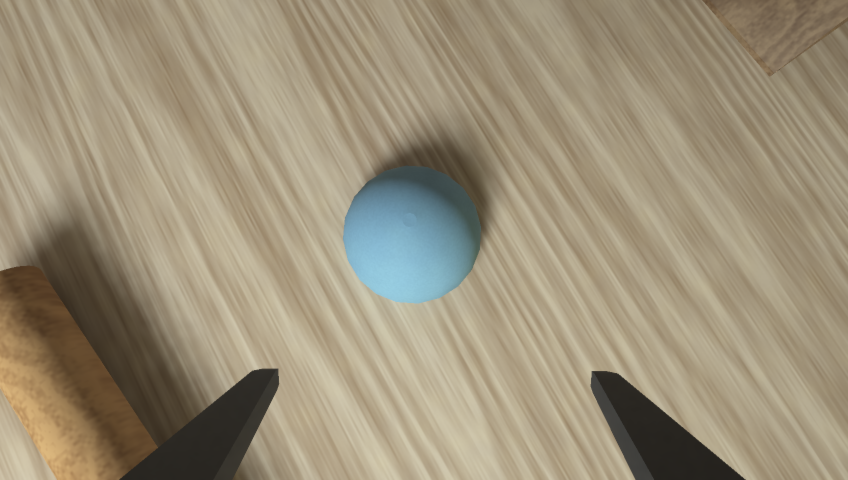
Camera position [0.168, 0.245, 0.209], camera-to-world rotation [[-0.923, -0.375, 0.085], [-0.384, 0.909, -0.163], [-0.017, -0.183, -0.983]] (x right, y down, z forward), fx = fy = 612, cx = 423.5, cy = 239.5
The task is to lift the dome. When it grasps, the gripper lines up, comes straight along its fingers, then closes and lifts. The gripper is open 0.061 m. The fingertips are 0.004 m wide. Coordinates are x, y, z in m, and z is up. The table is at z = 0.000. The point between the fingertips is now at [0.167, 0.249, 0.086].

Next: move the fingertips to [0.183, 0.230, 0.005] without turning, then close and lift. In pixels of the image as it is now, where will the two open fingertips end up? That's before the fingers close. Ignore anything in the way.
[321, 293] and [504, 294]

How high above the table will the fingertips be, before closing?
0.005 m

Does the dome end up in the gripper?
No.

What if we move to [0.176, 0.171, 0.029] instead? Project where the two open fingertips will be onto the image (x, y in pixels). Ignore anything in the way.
[405, 120] and [603, 120]

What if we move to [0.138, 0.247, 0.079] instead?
[422, 418] and [724, 420]

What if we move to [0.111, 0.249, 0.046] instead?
[517, 457] and [761, 460]

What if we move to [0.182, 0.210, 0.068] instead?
[312, 190] and [569, 191]

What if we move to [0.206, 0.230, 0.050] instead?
[210, 244] and [440, 245]

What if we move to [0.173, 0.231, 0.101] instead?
[269, 265] and [613, 267]
